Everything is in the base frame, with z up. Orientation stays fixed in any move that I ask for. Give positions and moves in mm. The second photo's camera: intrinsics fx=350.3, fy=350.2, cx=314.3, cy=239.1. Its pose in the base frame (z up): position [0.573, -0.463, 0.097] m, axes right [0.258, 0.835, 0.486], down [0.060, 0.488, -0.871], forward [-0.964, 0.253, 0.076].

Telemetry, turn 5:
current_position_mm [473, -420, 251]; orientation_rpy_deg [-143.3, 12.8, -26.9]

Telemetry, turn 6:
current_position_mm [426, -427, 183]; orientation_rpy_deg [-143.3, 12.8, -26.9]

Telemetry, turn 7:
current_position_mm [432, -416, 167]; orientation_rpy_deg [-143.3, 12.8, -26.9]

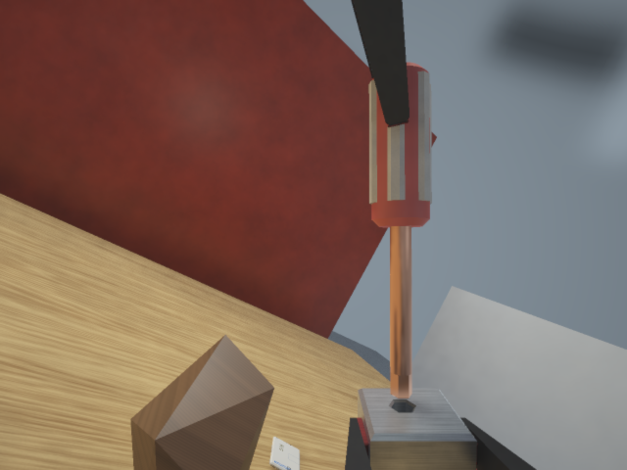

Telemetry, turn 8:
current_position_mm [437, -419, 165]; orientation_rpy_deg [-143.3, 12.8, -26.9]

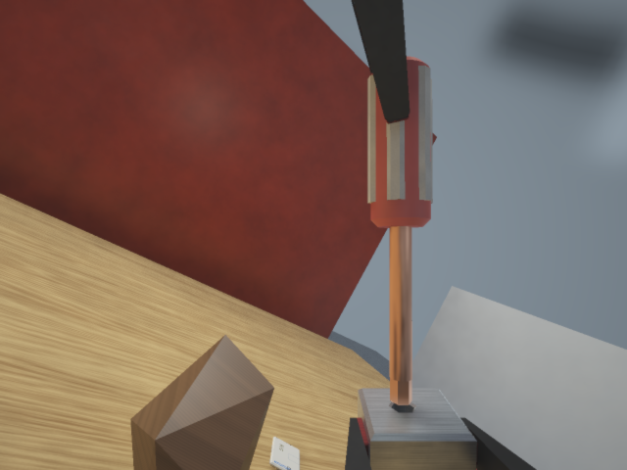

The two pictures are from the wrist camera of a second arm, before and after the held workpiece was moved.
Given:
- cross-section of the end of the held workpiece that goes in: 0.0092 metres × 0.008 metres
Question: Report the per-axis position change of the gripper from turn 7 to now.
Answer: [5, -3, -2]
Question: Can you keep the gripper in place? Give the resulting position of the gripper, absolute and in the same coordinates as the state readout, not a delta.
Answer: [437, -419, 165]
